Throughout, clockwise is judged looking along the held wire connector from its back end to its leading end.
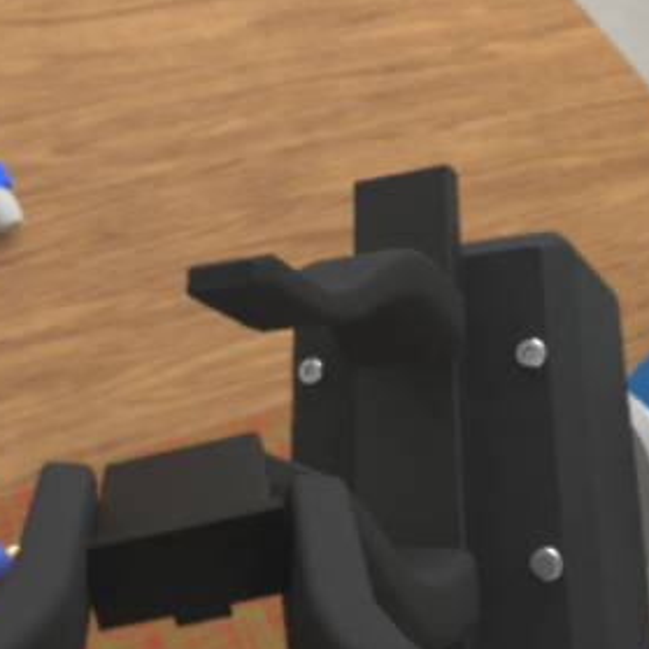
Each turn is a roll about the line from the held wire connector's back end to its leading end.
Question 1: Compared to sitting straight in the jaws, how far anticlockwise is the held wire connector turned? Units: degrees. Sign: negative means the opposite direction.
16.0
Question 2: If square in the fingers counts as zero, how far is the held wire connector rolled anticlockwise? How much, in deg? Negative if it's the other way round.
16.0
